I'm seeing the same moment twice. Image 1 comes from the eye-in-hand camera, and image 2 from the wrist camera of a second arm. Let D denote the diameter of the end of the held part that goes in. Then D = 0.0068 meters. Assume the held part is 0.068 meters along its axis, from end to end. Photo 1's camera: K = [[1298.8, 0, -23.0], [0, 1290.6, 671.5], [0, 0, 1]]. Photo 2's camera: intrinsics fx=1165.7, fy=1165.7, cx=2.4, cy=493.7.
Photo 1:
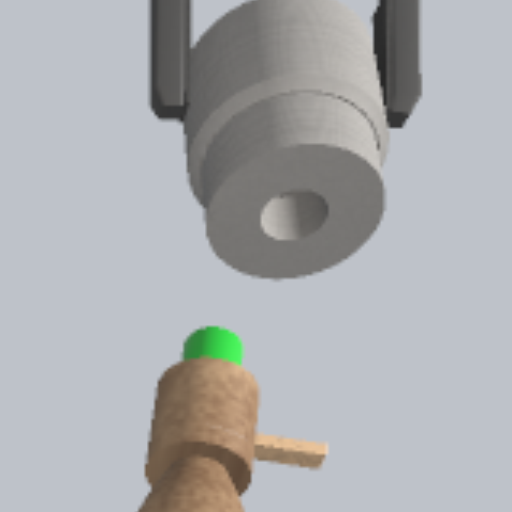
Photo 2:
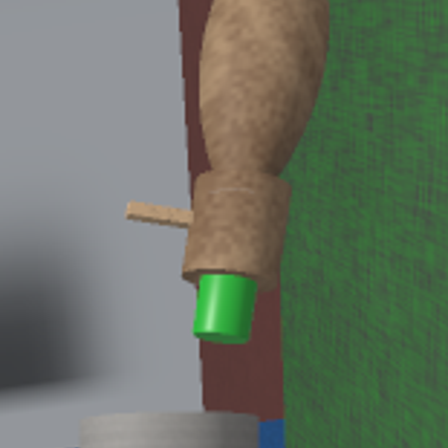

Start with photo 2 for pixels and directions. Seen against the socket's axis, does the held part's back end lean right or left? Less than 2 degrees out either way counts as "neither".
Right
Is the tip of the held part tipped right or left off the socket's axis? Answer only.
Left
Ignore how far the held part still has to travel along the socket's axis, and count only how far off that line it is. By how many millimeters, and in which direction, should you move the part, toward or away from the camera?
11.2 mm toward the camera
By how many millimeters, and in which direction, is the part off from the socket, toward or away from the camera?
11.2 mm away from the camera
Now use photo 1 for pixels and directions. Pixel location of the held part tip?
(213, 346)
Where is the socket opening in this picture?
(294, 215)
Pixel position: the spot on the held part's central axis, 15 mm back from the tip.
(200, 449)
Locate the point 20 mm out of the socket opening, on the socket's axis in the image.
(312, 353)
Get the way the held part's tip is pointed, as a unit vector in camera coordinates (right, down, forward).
[0.18, -0.87, 0.46]
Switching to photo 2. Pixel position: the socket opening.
(168, 419)
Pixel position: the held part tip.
(220, 338)
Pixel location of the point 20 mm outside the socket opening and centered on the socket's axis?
(166, 239)
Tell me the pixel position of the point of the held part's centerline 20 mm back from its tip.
(245, 173)
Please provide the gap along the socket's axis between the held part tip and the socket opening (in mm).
10.6
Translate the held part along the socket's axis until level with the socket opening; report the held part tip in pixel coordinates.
(221, 426)
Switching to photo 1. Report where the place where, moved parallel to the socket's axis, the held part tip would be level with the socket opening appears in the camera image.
(207, 278)
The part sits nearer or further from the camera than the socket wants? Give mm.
Further, 7.3 mm.
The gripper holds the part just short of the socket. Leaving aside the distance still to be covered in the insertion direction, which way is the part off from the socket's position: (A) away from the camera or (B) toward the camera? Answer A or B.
A
